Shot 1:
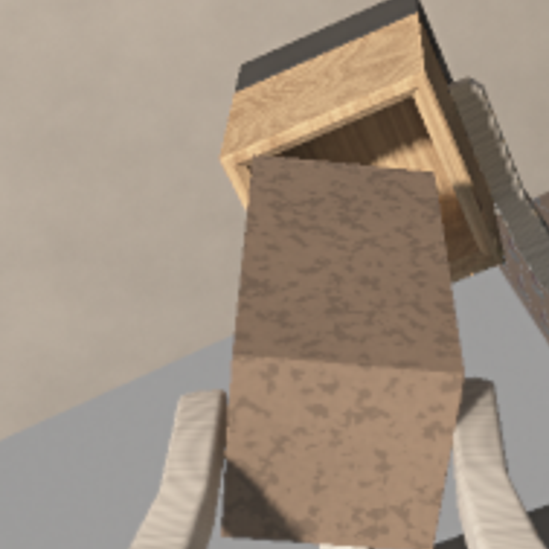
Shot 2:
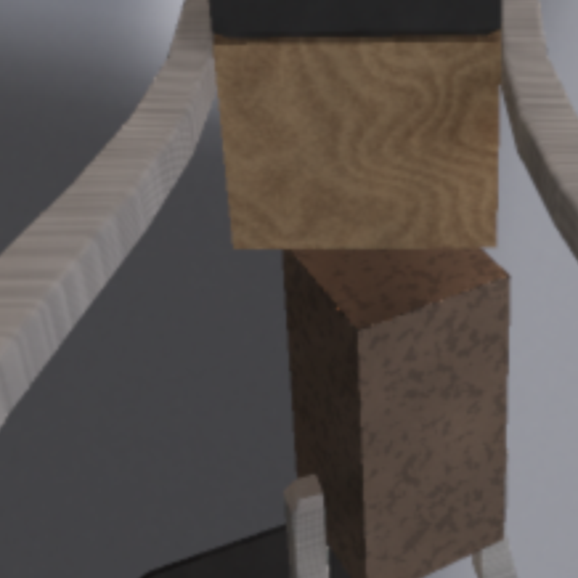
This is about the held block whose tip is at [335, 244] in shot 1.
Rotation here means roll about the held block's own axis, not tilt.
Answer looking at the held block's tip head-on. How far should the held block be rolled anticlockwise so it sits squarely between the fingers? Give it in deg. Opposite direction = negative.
-10
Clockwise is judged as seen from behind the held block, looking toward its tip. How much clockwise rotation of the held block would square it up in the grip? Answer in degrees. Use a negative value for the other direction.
-10
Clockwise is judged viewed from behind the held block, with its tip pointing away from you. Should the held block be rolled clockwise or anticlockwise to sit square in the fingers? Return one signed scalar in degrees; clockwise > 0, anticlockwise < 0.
-10
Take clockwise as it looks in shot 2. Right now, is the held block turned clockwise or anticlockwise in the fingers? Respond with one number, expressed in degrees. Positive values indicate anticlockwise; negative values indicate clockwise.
10
